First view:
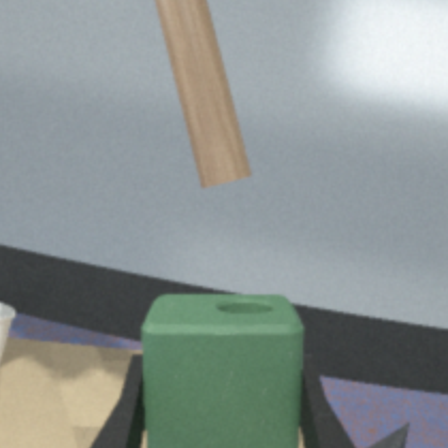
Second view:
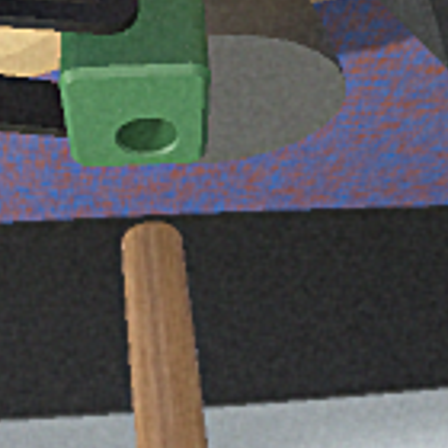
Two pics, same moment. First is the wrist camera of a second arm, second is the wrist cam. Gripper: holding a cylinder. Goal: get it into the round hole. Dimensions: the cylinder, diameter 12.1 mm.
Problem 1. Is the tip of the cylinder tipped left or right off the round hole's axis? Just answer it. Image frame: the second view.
left
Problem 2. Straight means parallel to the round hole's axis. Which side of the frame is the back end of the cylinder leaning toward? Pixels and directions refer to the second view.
Right
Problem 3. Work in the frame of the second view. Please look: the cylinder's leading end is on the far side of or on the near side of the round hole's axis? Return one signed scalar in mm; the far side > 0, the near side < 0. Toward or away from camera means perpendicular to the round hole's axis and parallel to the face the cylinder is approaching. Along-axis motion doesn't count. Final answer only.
-4.5
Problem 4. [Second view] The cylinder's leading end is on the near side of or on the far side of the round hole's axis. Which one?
near side
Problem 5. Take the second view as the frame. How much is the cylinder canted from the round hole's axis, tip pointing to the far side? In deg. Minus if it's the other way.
14
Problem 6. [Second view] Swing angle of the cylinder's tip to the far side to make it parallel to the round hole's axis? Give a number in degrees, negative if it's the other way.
-14
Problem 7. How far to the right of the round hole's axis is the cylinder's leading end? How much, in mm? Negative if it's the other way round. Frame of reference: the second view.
0.0
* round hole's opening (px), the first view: (245,306)
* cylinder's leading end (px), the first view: (226,182)
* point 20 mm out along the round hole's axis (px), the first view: (246,222)
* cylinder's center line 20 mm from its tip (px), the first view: (205,99)
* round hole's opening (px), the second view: (147,137)
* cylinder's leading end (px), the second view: (152,243)
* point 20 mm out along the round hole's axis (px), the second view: (150,214)
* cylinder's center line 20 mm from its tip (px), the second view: (159,320)
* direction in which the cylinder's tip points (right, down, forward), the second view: [-0.09, -0.77, 0.63]
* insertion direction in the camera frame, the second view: [-0.05, -0.90, 0.42]
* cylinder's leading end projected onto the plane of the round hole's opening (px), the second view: (147,125)
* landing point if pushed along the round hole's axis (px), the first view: (226,306)
